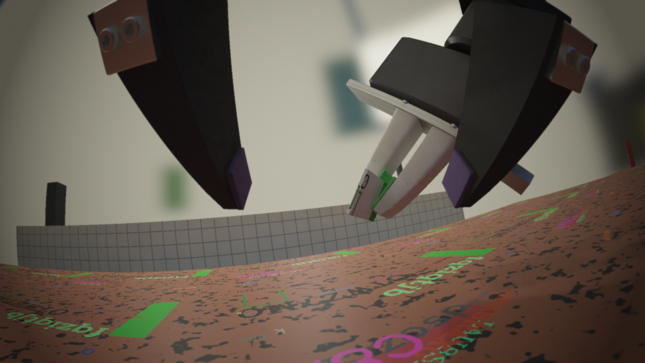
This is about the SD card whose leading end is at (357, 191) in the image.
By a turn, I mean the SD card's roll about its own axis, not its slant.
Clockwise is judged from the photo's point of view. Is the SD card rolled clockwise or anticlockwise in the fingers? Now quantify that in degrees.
anticlockwise, 15 deg

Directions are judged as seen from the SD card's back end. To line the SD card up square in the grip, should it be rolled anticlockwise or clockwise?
anticlockwise

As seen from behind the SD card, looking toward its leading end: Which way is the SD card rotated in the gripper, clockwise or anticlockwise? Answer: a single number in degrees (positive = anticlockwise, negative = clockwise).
-15

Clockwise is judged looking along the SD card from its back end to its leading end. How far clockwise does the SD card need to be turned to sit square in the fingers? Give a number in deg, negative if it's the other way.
-15
